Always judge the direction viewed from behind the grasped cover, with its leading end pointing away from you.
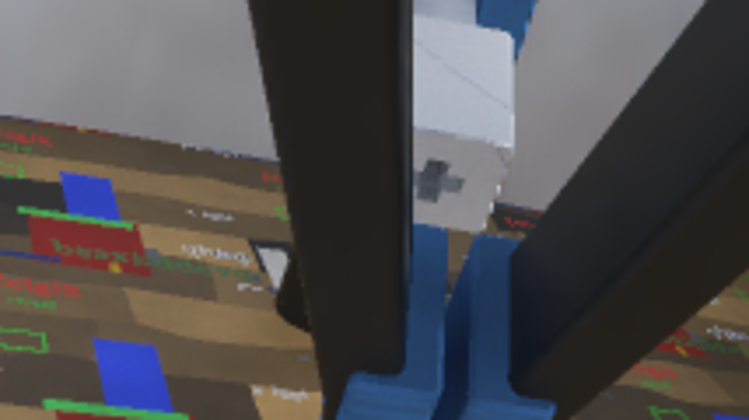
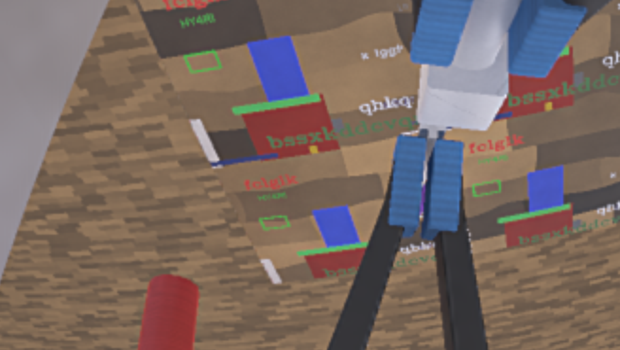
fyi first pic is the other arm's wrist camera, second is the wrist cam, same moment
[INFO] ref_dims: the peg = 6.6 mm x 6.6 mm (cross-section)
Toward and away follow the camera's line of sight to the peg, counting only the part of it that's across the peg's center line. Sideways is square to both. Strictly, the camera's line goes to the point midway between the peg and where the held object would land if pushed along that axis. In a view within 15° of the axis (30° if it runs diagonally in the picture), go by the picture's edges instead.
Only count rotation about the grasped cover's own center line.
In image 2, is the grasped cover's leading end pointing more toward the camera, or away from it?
Away
